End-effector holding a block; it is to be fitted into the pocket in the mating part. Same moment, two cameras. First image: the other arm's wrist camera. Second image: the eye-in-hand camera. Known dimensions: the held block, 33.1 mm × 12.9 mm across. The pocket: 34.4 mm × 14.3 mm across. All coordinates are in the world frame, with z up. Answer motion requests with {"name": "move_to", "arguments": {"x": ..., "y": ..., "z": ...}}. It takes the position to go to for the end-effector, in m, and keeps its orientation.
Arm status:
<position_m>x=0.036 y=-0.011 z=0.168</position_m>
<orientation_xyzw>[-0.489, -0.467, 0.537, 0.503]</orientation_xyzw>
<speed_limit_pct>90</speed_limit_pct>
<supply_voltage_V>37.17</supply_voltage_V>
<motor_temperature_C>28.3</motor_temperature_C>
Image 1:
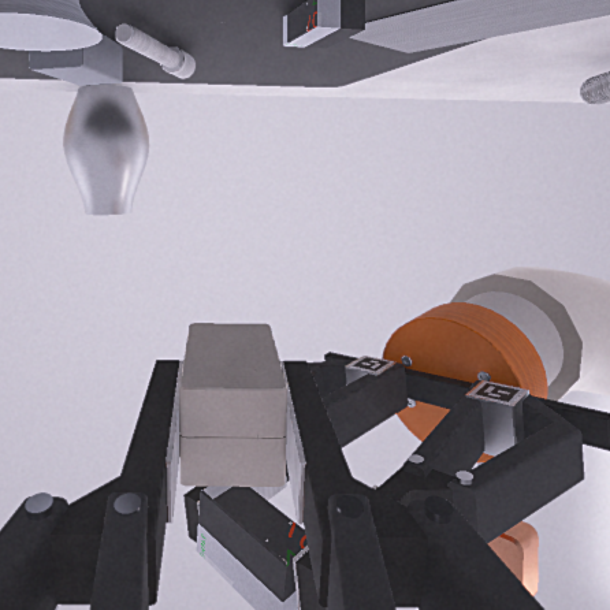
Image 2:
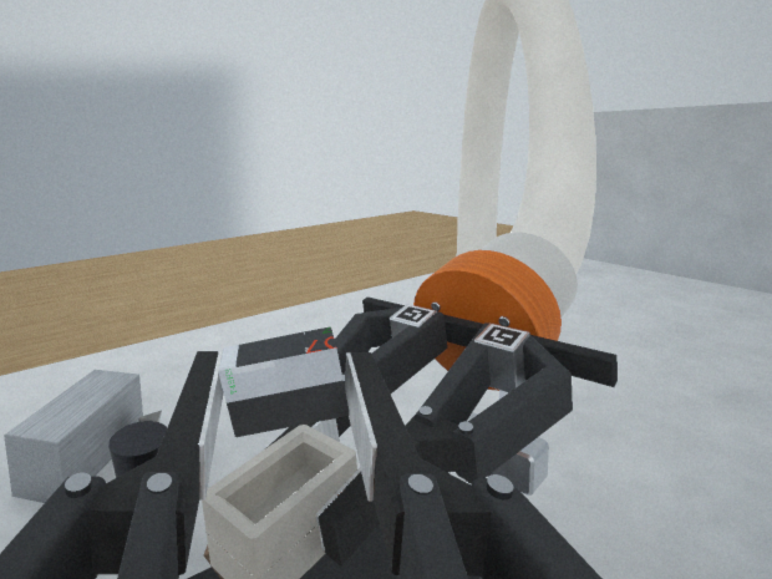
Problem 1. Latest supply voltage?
37.17 V
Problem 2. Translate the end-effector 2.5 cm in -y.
{"name": "move_to", "arguments": {"x": 0.036, "y": -0.036, "z": 0.168}}
